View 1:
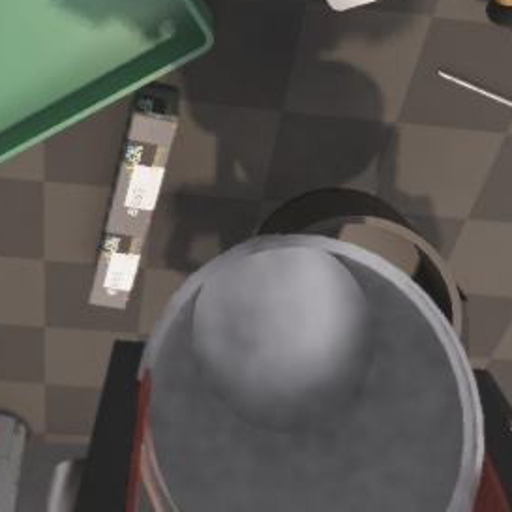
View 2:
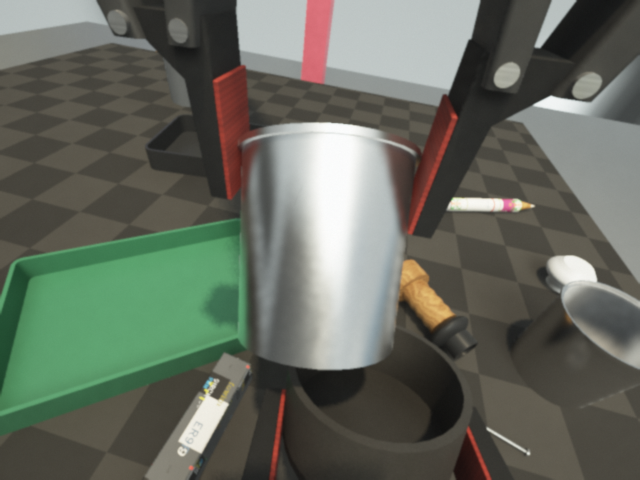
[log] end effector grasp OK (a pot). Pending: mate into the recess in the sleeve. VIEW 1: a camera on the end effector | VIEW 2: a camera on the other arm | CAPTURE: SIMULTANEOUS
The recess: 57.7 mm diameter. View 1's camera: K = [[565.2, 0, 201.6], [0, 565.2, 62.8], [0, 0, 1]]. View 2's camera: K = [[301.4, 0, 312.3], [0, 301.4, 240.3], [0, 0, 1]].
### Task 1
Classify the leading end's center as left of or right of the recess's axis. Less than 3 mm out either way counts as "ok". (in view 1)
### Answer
Left

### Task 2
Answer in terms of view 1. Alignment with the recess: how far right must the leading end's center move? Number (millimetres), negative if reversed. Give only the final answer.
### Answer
21.4

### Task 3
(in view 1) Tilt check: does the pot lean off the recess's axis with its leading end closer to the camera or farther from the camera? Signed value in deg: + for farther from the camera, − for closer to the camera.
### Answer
16

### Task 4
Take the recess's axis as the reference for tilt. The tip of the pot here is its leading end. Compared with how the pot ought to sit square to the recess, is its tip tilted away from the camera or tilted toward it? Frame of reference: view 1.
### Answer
Away from the camera

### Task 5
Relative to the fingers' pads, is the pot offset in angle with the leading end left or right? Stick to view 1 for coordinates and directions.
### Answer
Right

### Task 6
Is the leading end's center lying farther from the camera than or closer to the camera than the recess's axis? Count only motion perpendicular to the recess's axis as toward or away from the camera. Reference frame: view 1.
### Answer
Closer

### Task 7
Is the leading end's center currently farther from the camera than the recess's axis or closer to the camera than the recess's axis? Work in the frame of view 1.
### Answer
Closer

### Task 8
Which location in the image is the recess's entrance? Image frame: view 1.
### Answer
[355, 318]

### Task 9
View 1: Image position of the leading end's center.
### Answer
[281, 330]

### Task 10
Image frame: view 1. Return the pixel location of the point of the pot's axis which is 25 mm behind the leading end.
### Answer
[288, 355]

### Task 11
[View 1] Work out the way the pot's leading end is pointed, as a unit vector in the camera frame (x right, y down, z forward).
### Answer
[0.07, 0.23, 0.97]

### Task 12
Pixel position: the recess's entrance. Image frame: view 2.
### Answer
[376, 366]

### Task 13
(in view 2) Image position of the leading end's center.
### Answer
[315, 334]

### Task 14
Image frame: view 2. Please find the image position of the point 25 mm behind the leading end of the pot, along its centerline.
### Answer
[320, 264]

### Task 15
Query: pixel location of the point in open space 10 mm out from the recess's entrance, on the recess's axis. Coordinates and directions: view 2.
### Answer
[380, 342]

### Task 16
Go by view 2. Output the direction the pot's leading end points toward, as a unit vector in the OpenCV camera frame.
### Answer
[-0.07, 1.00, 0.03]

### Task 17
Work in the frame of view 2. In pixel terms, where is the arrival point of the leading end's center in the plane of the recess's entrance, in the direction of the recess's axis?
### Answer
[312, 356]

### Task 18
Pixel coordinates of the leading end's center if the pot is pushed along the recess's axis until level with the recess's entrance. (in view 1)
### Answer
[278, 314]
